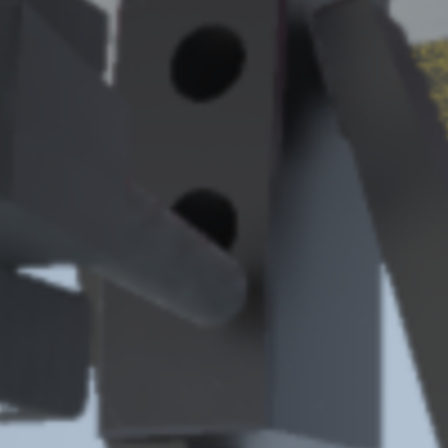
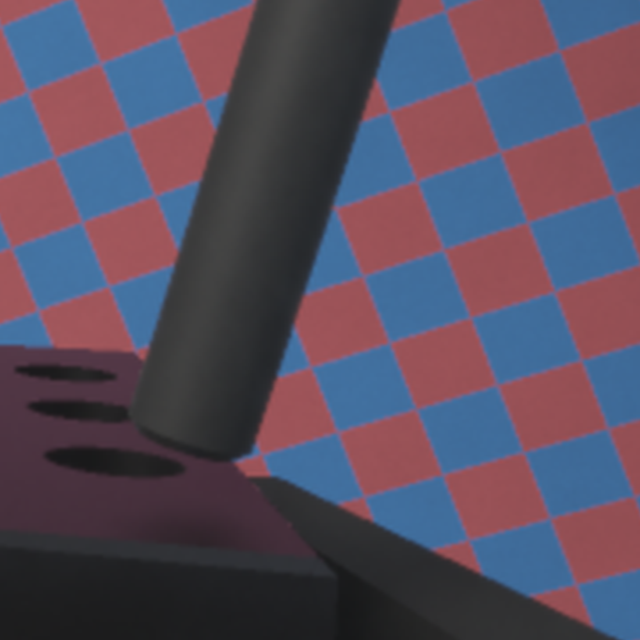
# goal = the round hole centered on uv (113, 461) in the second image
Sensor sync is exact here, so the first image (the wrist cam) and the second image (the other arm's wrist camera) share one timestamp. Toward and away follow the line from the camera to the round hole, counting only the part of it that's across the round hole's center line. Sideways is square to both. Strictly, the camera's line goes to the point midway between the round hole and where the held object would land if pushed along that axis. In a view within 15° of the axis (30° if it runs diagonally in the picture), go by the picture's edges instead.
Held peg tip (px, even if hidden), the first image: (212, 290)
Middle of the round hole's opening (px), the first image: (198, 230)
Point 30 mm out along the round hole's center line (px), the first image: (64, 164)
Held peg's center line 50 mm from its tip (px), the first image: (74, 203)
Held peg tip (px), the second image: (185, 444)
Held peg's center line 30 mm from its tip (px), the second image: (322, 17)
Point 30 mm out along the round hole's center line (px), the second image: (130, 60)
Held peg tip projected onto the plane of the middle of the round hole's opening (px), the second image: (183, 490)
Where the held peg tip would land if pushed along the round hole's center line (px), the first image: (225, 295)
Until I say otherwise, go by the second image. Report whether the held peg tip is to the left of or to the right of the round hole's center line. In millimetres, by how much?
Right, 4.6 mm
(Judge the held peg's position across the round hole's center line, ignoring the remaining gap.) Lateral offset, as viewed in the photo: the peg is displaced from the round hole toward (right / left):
Right
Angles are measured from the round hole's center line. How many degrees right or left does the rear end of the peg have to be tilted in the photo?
13° left.
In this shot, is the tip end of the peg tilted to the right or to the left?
It's tilted to the left.
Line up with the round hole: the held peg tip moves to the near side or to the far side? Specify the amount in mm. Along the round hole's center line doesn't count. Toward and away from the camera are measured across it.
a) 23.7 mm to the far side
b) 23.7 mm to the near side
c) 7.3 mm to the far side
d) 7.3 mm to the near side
c
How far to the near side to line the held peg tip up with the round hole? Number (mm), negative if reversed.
-7.3
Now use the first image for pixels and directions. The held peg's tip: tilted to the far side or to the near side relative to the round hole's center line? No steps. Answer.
Far side
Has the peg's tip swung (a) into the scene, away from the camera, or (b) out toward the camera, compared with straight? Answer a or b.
a
